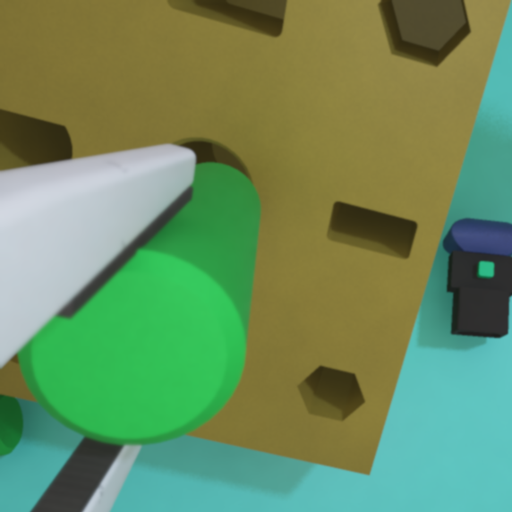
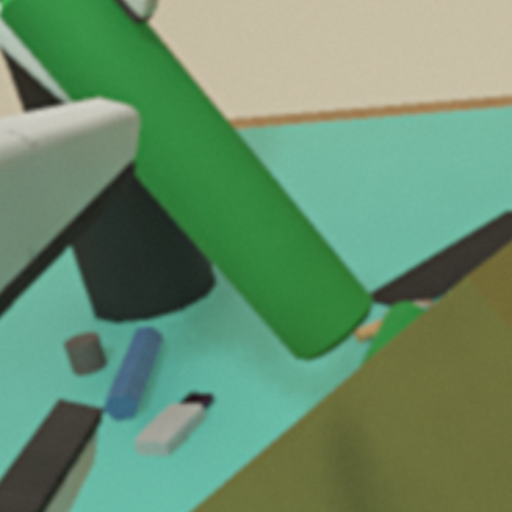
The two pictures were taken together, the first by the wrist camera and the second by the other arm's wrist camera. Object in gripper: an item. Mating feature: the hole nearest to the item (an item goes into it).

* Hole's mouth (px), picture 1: [203, 187]
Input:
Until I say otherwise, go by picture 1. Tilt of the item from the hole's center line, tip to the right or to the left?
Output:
Left
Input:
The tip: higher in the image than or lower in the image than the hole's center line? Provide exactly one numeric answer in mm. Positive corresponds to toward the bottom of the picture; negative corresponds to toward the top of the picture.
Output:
2.0
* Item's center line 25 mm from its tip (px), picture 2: [273, 254]
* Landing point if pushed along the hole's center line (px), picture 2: [368, 369]
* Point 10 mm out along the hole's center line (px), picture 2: [360, 325]
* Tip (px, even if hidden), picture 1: [214, 207]
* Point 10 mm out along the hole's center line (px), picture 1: [190, 198]
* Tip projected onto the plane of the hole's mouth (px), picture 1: [228, 194]
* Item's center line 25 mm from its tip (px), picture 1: [204, 225]
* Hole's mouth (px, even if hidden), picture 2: [385, 356]
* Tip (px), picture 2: [339, 333]
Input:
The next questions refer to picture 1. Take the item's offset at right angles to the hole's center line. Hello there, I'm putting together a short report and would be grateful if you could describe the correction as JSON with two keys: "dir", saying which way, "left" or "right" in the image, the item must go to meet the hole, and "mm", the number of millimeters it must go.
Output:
{"dir": "left", "mm": 6.6}
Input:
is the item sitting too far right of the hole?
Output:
yes
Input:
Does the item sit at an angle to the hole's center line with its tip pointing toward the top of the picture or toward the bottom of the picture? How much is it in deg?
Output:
9 degrees down
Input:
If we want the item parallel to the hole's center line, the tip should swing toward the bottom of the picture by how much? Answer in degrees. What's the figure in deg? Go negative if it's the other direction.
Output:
-9
